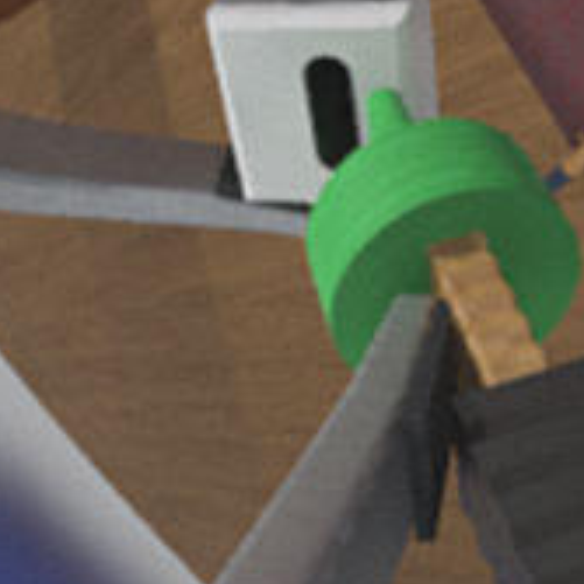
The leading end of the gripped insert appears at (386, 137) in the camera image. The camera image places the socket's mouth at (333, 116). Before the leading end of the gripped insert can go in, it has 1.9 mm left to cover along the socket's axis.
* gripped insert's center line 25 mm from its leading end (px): (427, 228)
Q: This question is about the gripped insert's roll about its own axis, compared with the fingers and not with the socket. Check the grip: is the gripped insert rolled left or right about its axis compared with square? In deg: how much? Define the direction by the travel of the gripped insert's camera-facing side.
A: 0.8 deg right
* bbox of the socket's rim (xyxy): [308, 60, 358, 168]
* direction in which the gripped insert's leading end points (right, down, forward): [-0.32, -0.55, 0.77]
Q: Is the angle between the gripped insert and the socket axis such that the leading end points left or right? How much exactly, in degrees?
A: 23.1 deg left
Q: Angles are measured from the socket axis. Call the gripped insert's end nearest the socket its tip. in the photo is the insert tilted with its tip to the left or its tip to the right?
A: left
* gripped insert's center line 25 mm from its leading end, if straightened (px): (363, 228)
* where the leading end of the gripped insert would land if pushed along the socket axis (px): (388, 131)
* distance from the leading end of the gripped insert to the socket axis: 10.3 mm
